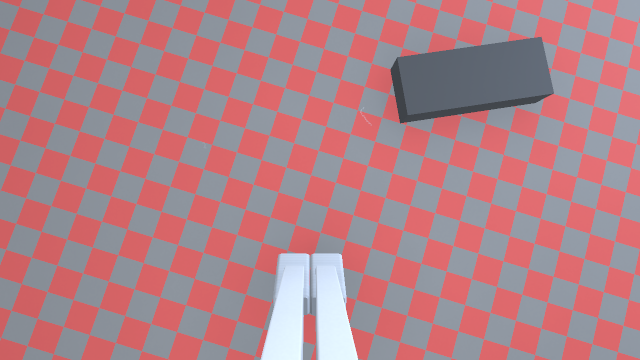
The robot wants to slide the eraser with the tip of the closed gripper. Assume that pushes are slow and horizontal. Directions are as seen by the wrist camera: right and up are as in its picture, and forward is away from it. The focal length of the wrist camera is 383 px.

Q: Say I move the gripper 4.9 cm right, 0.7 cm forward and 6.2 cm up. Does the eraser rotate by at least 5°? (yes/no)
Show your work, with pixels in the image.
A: The push goes from [309, 262] to [448, 79].
In the image, it goes mostly up.
The center of mass is at [468, 81].
The push's line passes left of the center of mass.
Pushing up, left of the center of mass, turns it clockwise.
Answer: yes

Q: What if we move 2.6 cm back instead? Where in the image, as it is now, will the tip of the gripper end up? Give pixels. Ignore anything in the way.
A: [307, 283]

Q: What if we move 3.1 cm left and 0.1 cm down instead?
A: [214, 265]
